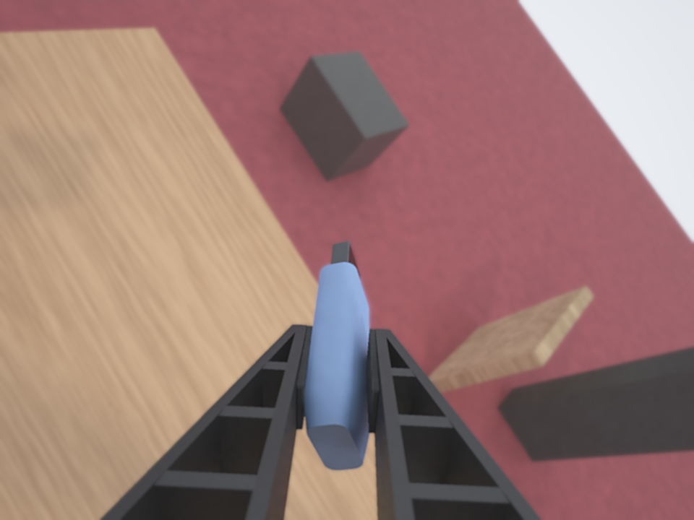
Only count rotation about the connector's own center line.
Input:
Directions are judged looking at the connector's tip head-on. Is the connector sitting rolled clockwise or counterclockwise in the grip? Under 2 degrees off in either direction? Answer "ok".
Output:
clockwise
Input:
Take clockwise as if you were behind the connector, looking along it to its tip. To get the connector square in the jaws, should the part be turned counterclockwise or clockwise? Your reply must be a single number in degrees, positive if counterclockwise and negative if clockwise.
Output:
-18
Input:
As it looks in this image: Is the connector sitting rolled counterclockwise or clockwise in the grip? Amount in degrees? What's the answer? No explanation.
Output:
counterclockwise, 18 degrees
